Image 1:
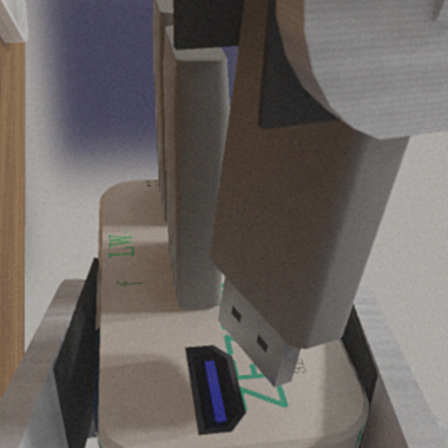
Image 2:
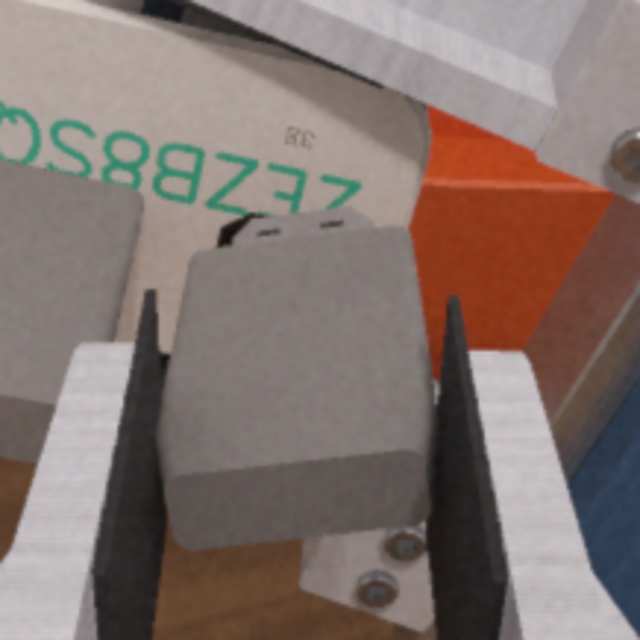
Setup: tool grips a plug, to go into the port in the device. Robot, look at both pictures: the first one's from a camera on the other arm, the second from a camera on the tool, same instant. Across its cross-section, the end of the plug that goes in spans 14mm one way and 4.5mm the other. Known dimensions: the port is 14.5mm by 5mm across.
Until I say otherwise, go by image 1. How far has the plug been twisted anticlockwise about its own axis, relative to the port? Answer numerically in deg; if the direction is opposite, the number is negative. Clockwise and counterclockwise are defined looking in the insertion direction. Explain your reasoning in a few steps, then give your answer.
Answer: Across its tip, its midline runs from [243, 353] to [271, 344]
Matched to the port, that would run from [241, 349] to [273, 348]
So it's rolled about 21° anticlockwise
=> 21
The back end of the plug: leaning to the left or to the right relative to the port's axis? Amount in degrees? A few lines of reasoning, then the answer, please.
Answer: Tip at [257, 348]
20 mm back along its center line: [287, 217]
If it were straight, that would be at [271, 219]
The difference has a component of 16.5 px to the right
At about 8.96 px/mm, that's 16.5 / 8.96 = 1.8 mm
Its back end leans asin(1.8 / 20) = 5° that way, so its tip points to the left
=> Right, 5°
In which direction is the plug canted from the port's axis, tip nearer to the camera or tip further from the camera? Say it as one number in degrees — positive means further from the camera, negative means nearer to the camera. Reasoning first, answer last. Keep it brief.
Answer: If it were straight, the plug would be seen about 46° from end-on
It's seen about 49° from end-on
Its back end leans 49 - 46 = 3° further from the camera, so its tip points nearer to the camera
=> -3
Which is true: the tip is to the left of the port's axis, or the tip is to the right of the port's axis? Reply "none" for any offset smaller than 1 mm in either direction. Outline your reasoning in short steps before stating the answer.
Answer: Tip at [257, 348], port at [215, 385]
Gap along the axis ≈ 6.3 mm
Pushed straight in, it lands at [254, 381]
Its miss has a component of 38.7 px to the right
Scale that way ≈ 7.14 px/mm
Offset = 38.7 / 7.14 = 5.4 mm
=> Right
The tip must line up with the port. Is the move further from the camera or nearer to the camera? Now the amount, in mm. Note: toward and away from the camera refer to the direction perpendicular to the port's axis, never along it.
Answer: Nearer, 1.5 mm
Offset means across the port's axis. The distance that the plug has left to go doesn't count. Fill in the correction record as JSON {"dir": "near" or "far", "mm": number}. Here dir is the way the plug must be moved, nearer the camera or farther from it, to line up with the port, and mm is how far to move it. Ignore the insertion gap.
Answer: {"dir": "near", "mm": 1.5}
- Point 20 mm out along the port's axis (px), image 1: [220, 269]
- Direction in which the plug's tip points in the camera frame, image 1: [-0.12, 0.80, 0.59]
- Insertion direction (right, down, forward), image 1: [-0.03, 0.78, 0.62]
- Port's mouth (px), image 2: [294, 250]
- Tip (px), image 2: [303, 232]
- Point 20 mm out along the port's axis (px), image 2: [290, 356]
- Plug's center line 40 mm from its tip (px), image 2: [298, 444]
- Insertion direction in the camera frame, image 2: [0.02, -0.57, 0.82]
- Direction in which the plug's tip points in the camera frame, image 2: [0.02, -0.49, 0.87]
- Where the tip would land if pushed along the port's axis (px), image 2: [304, 203]
